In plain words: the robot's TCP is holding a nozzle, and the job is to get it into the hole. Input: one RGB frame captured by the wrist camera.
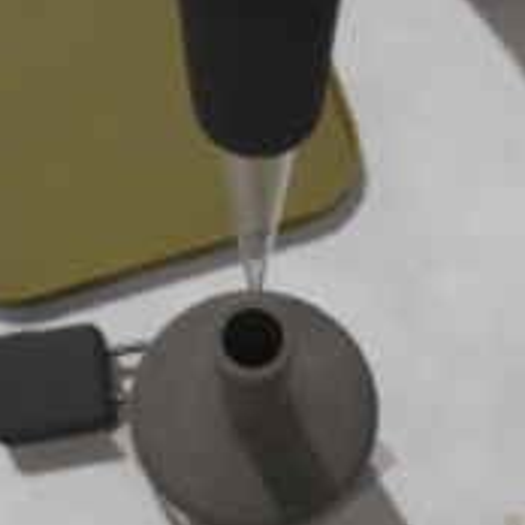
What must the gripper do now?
It's lined up and straight, so push it straight in.
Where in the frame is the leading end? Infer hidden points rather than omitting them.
[255, 296]
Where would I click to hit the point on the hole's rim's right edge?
[284, 337]
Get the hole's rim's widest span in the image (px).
63
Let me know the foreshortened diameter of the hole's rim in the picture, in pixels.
61
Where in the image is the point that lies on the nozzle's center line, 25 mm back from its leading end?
[256, 223]
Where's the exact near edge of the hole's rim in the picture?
[253, 369]
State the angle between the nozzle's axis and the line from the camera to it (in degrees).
19
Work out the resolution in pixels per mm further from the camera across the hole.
5.8
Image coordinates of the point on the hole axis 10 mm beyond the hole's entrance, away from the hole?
[252, 320]
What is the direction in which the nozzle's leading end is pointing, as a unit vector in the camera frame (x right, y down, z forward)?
[-0.03, 0.13, 0.99]
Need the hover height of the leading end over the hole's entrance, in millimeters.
20.3
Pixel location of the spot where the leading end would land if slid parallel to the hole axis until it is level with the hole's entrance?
[255, 335]
